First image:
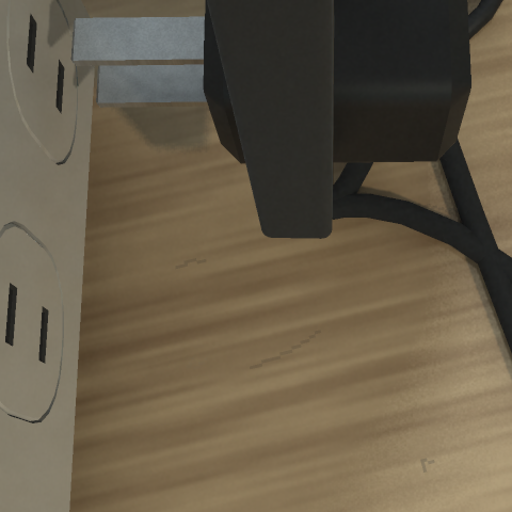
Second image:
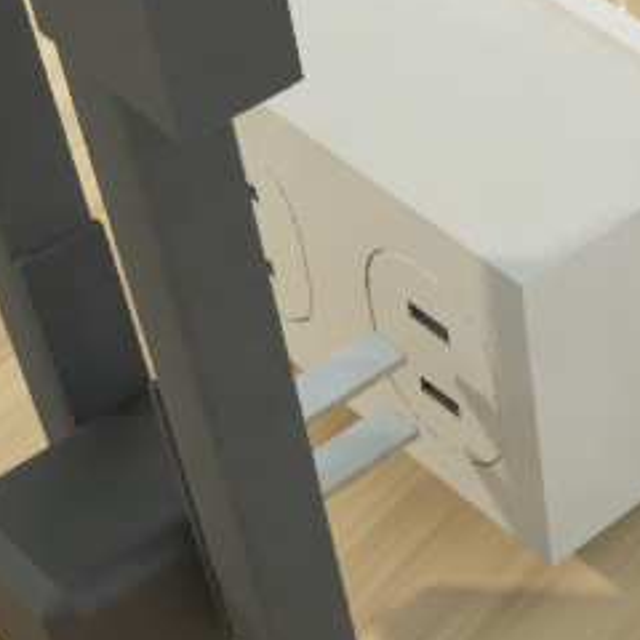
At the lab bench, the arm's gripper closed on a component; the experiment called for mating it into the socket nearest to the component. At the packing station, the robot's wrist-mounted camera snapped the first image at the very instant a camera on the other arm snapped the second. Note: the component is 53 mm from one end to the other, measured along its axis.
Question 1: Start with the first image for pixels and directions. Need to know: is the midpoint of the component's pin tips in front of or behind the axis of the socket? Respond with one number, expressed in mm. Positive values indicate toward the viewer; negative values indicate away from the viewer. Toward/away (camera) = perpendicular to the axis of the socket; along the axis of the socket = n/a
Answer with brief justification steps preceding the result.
The first image: tip at [85, 64], socket at [46, 66]
The second image: tip at [398, 382], socket at [434, 360]
Let g be the gap along the axis, d the offset away from the first image's camera, and s the offset downward in the first image
s ≈ -0.1 mm
In the first image it looks 5.3 mm out along the axis: 0.96 g + 0.29 d = 5.3
In the second image it looks -0.1 mm across the axis (down is positive): 0.93 d - 0.36 s = -0.1
Solving: g = 5.6 mm, d = -0.1 mm
Answer: 0.1
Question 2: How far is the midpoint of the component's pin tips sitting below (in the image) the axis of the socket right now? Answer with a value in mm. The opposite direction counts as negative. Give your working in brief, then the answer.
Tip at [85, 64], socket at [46, 66]
Gap along the axis ≈ 5.6 mm
Pushed straight in, it lands at [46, 65]
Its miss has a component of 0.7 px toward the top of the picture
Scale that way ≈ 7.32 px/mm
Offset = 0.7 / 7.32 = 0.1 mm
Answer: -0.1
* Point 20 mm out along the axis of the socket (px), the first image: [188, 64]
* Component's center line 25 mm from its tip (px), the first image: [263, 62]
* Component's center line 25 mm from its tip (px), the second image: [228, 493]
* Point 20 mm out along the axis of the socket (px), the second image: [302, 446]
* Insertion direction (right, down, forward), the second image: [0.69, -0.52, 0.51]
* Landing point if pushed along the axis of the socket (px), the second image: [434, 359]
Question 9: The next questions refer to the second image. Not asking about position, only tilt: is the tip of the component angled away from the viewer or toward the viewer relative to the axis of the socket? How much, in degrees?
0°
